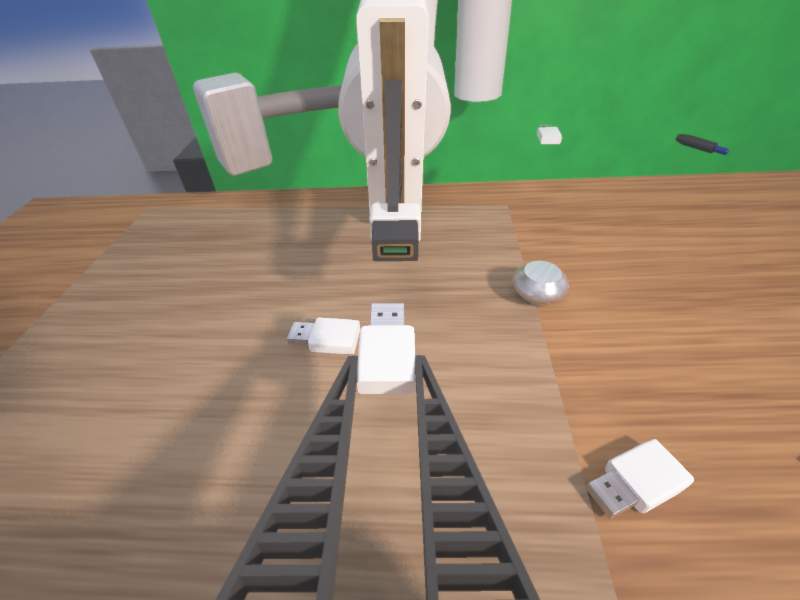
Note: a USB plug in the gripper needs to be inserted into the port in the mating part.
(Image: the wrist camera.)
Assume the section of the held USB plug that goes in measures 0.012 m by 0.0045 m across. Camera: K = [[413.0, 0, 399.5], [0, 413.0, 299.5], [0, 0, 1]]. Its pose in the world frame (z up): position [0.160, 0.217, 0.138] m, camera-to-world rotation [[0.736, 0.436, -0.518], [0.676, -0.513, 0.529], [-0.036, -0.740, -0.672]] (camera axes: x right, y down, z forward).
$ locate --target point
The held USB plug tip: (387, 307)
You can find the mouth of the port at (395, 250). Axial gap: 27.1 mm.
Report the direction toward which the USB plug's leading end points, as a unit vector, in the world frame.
[-0.68, 0.73, 0.07]
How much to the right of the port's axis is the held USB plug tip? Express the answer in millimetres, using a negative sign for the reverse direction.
-3
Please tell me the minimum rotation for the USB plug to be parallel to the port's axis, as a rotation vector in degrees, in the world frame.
[0, 0, 0]
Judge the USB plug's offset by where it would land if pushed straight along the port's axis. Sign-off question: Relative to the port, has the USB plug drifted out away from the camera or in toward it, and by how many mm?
Out away from the camera, 4 mm
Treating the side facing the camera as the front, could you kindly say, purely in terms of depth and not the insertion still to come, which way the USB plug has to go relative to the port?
Toward the front
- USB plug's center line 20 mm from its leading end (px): (386, 350)
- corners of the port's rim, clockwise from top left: (379, 246), (410, 245), (410, 255), (380, 255)
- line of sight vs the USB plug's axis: 47.5°
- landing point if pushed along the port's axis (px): (388, 258)
